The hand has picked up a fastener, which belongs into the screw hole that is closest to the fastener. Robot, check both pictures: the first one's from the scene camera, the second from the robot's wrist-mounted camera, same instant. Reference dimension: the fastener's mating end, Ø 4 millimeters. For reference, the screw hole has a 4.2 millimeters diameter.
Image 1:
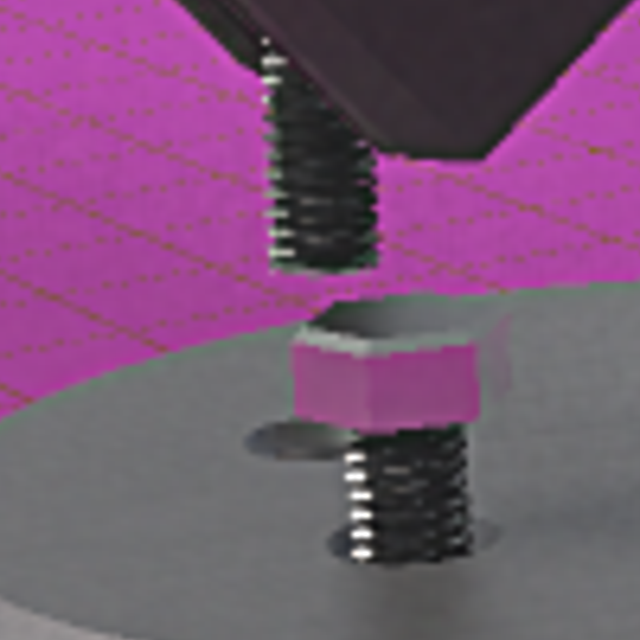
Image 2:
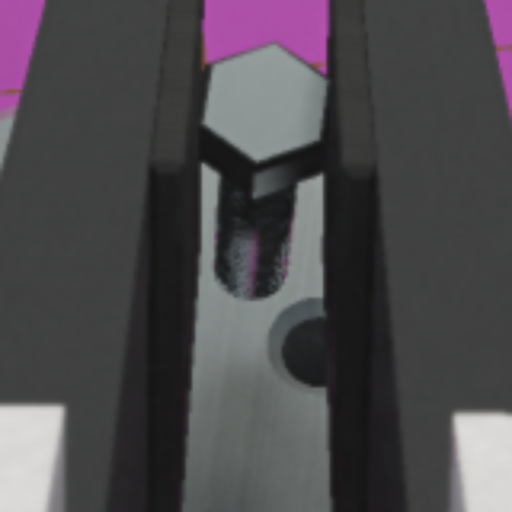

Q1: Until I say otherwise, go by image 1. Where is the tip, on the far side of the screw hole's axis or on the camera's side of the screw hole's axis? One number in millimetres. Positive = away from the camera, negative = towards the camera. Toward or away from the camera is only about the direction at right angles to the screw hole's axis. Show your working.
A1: Image 1: tip at (324, 266), screw hole at (325, 437)
Image 2: tip at (250, 267), screw hole at (321, 345)
Let g be the gap along the axis, d the offset away from image 1's camera, and s the offset to the right in image 1
s ≈ 0.4 mm
In image 1 it looks 5.8 mm out along the axis: 0.96 g + 0.26 d = 5.8
In image 2 it looks -3.8 mm across the axis (right is positive): 0.96 d - 0.26 s = -3.8
Solving: g = 7.1 mm, d = -3.8 mm
So: -3.8
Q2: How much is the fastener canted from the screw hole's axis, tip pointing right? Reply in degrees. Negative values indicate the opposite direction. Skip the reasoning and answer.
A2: -2
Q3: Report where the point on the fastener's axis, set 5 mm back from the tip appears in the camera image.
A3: (320, 119)
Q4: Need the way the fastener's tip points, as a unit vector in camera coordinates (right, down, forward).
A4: [0.04, 0.97, 0.26]
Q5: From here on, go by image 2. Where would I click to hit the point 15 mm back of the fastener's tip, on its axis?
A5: (263, 133)
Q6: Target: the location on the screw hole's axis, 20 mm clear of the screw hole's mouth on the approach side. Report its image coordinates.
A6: (331, 156)
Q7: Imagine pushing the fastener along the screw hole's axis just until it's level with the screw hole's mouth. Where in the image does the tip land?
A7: (250, 330)
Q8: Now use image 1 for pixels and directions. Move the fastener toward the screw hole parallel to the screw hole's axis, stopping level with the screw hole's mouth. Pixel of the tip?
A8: (339, 466)
